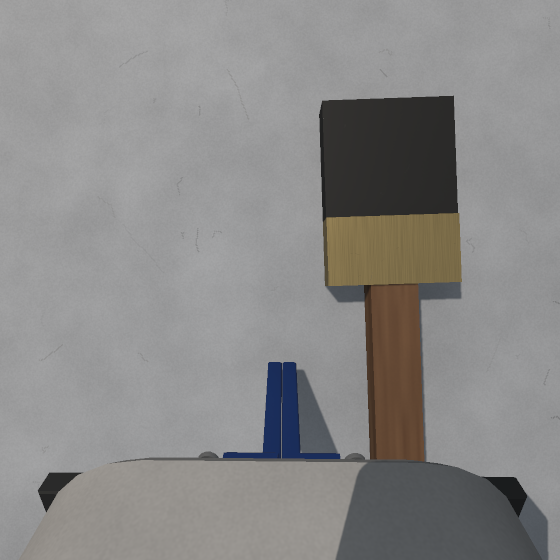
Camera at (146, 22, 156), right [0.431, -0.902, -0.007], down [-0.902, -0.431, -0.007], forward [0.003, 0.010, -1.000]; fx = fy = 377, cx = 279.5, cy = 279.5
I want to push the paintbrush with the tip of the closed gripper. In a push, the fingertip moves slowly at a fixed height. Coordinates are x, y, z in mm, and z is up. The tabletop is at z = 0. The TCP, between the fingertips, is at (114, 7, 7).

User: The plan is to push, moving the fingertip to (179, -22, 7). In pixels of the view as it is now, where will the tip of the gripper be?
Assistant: (419, 253)

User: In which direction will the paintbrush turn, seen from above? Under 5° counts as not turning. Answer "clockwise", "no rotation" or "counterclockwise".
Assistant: no rotation

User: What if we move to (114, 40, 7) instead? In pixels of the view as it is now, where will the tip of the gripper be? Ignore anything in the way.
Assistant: (207, 335)
